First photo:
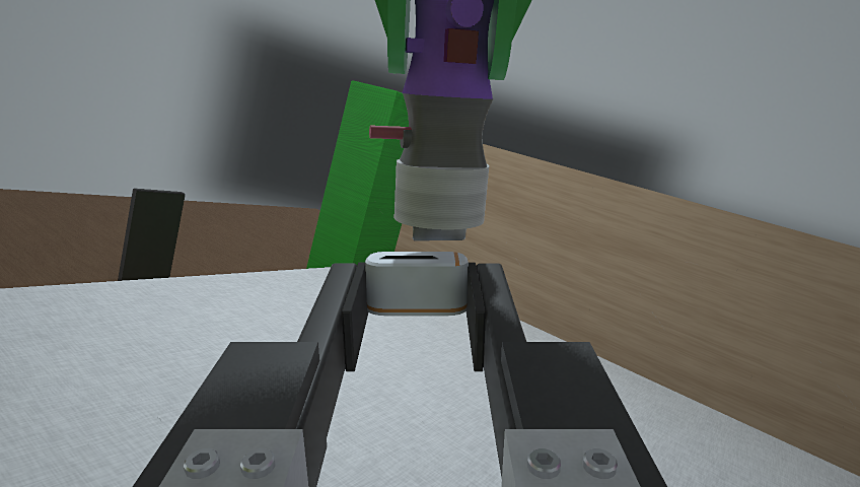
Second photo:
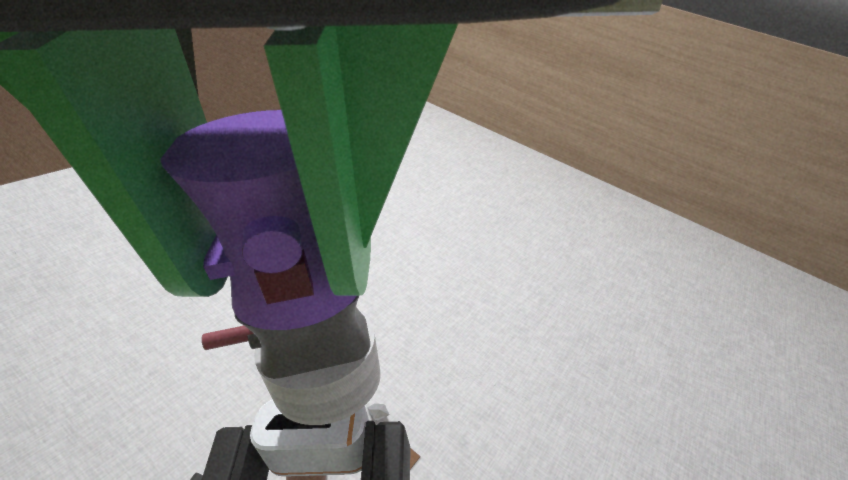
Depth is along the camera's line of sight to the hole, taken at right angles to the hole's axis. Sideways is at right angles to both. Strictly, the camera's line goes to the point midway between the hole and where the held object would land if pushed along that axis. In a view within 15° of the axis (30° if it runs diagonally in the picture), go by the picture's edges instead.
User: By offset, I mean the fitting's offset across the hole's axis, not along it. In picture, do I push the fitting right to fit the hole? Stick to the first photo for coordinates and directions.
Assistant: No
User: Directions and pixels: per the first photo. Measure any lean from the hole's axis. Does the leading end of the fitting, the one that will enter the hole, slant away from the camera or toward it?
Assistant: away
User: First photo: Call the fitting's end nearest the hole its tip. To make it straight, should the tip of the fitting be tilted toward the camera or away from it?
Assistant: The tip should be tilted 4° toward the camera.
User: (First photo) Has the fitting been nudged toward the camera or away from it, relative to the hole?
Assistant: Away from it
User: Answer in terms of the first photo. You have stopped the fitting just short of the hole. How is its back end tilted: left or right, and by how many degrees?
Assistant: Right, 3°
